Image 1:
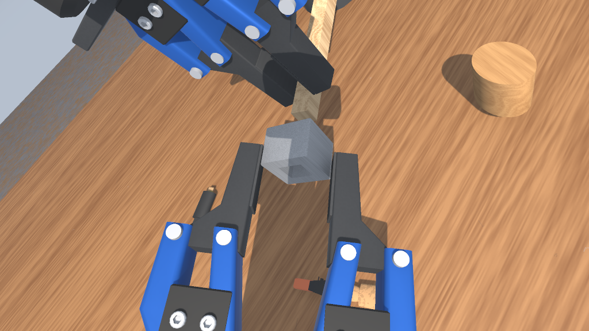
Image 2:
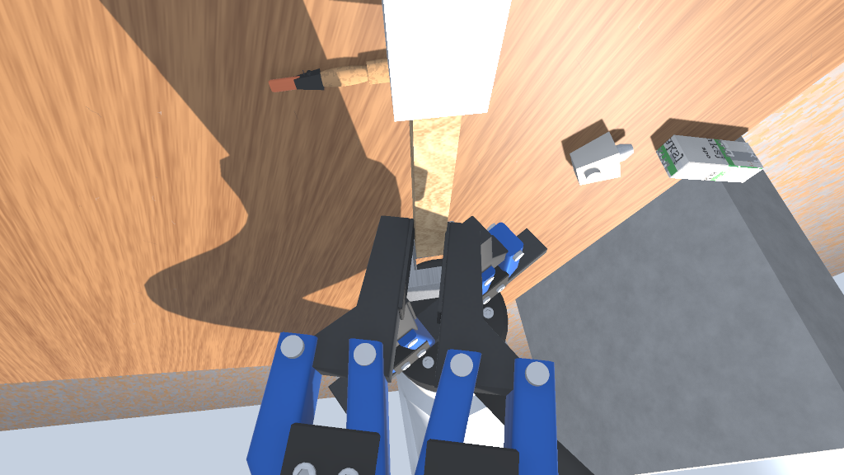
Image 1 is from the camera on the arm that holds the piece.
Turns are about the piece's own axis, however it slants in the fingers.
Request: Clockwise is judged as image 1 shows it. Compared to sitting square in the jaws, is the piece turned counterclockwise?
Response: Yes

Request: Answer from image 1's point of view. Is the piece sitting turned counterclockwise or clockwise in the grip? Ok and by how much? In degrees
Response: Counterclockwise, 31°

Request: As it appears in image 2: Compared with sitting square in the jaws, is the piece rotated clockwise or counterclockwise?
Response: Clockwise
